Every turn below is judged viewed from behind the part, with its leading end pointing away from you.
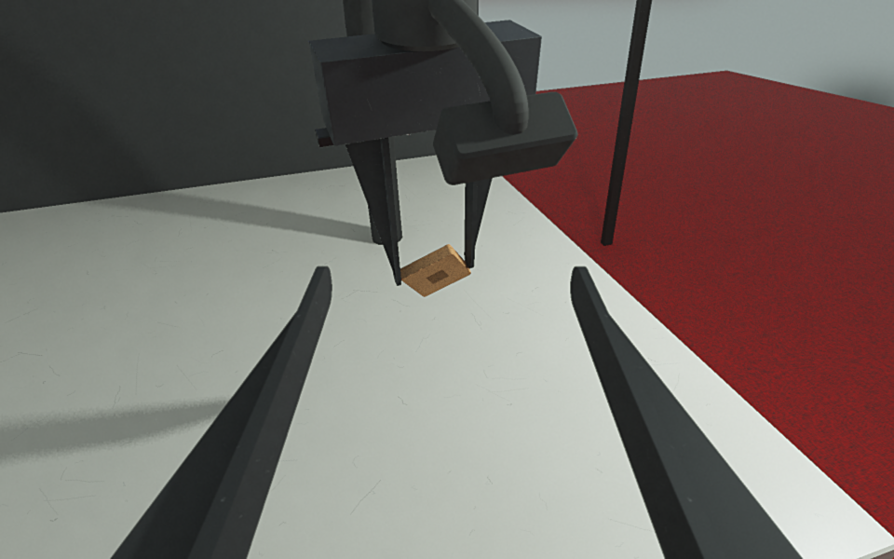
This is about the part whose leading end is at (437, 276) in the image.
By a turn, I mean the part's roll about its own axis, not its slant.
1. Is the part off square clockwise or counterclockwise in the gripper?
clockwise
